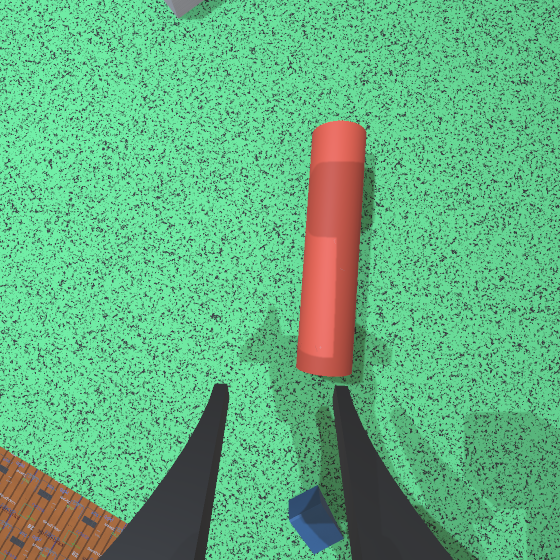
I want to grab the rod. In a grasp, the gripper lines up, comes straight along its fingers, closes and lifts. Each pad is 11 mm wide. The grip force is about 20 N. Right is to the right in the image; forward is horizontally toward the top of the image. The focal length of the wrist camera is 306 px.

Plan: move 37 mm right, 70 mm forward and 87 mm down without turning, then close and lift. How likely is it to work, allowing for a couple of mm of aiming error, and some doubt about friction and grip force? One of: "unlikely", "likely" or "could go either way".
likely

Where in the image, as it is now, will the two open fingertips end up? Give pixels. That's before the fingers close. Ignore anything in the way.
[300, 253] and [363, 254]

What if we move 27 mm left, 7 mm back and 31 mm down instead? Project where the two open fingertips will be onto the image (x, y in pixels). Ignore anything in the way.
[187, 384] and [272, 385]

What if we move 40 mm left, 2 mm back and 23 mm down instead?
[157, 378] and [246, 380]
